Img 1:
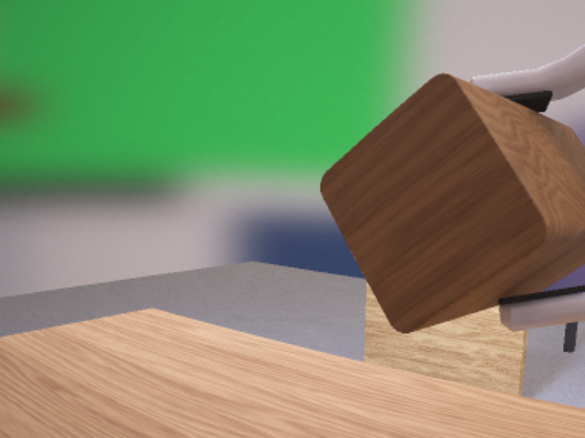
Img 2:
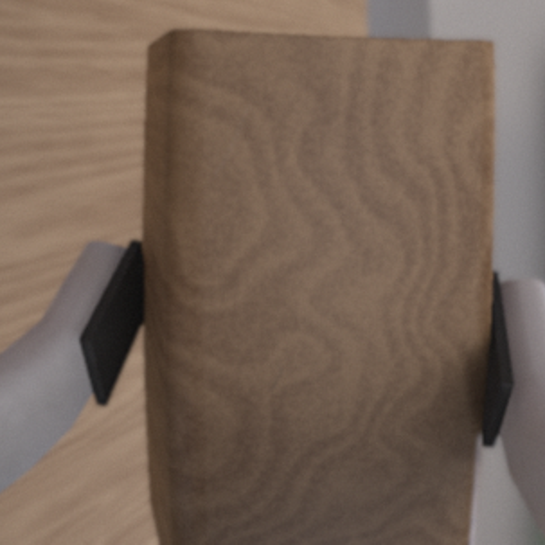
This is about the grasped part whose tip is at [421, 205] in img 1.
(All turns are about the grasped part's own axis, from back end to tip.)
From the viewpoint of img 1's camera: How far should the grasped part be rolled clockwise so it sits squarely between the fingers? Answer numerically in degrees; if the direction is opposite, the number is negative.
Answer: 22
